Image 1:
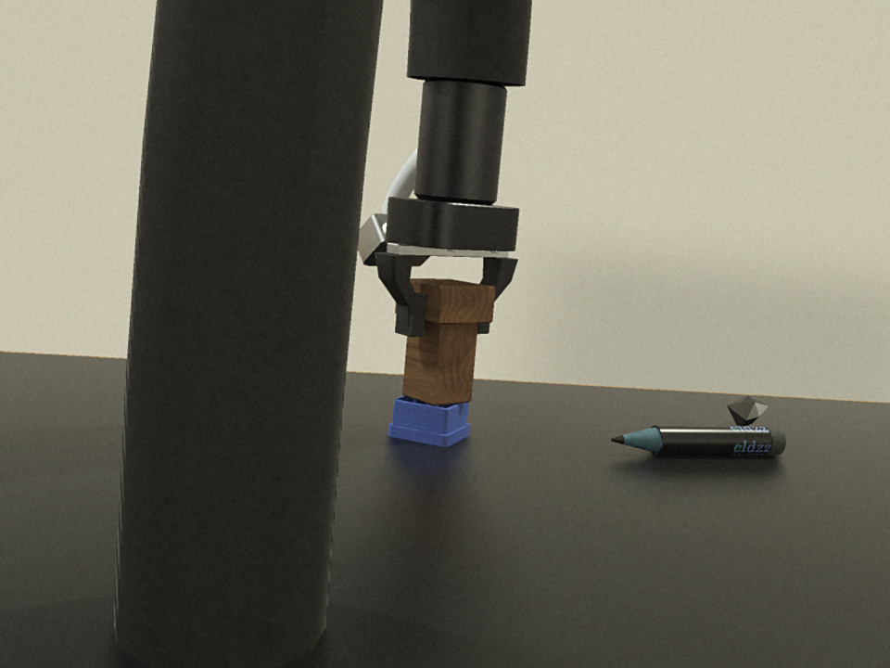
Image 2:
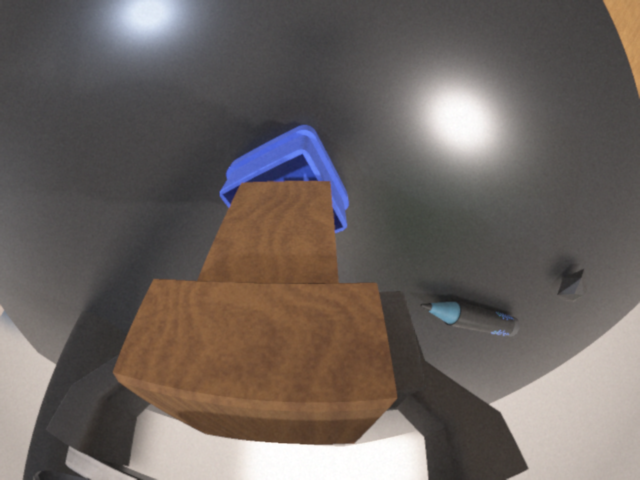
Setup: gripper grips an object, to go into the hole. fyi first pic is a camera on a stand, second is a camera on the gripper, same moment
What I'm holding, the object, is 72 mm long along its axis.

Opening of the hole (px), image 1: [432, 399]
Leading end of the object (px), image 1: [436, 399]
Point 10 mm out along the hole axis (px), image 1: [433, 383]
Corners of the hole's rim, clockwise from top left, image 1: [396, 399], [419, 390], [467, 399], [446, 408]
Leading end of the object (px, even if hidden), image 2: [288, 216]
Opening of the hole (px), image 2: [283, 210]
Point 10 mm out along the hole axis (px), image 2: [280, 227]
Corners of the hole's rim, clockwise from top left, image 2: [222, 194], [302, 153], [343, 227], [270, 254]
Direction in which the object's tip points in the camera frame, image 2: [-0.01, -0.64, 0.77]
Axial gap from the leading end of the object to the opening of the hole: 0 mm
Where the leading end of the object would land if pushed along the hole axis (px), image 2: [288, 215]
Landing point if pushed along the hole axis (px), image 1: [436, 400]
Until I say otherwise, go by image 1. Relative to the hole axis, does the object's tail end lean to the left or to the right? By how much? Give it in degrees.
0°
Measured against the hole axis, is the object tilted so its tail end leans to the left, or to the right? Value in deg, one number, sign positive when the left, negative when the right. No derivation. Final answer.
0
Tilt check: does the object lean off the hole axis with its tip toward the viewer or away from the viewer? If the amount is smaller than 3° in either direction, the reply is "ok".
ok
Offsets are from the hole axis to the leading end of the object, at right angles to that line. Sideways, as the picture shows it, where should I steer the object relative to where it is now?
Further left
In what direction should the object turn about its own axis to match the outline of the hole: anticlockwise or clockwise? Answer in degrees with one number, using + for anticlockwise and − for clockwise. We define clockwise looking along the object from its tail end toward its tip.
26
